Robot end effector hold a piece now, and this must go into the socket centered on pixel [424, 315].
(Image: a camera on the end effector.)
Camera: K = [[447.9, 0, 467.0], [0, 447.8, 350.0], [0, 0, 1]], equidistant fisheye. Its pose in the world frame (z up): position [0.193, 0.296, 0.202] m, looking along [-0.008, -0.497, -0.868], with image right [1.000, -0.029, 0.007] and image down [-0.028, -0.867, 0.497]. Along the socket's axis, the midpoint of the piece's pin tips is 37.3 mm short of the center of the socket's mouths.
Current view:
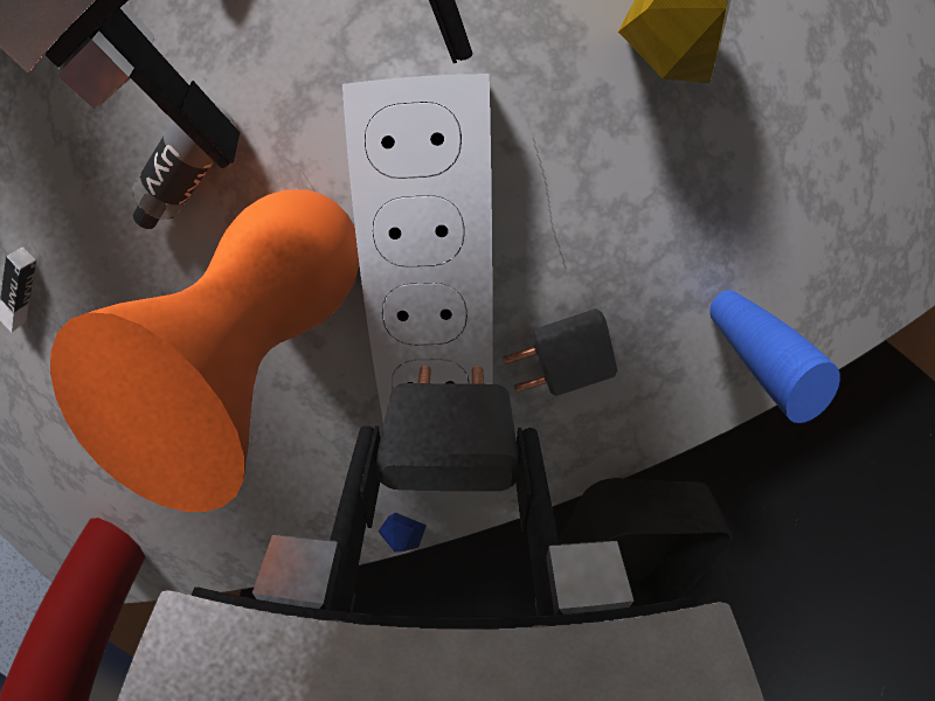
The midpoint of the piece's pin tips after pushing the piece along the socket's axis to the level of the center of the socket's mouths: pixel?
(453, 324)

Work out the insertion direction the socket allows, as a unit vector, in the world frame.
[0.00, 0.00, -1.00]

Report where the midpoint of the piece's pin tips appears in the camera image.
(451, 369)

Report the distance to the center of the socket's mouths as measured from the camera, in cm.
19.6 cm

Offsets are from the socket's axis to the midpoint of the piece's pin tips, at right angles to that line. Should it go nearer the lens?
Yes

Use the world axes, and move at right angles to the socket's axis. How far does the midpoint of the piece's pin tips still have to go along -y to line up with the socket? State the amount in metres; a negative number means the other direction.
-0.0050

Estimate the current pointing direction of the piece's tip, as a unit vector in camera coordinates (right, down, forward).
[-0.01, -0.50, 0.87]

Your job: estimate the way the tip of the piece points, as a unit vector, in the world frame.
[0.00, 0.00, -1.00]

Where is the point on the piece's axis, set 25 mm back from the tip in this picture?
(449, 411)

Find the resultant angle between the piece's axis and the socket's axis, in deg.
0.0
